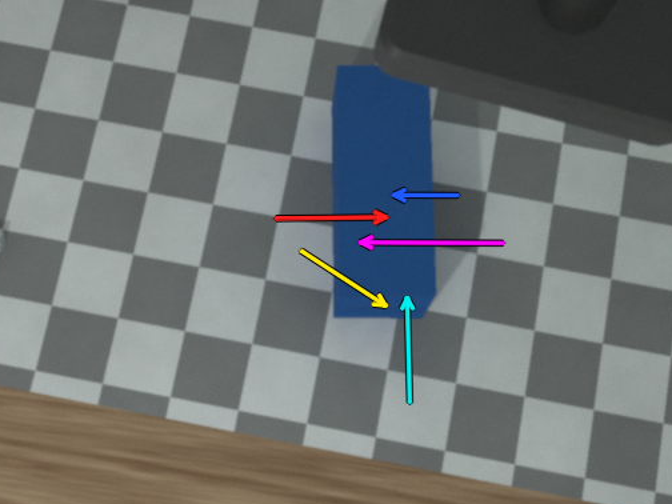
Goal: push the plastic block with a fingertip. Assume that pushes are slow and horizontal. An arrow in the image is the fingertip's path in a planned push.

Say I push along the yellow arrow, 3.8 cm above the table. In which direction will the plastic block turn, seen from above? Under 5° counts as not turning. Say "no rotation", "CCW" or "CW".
CCW
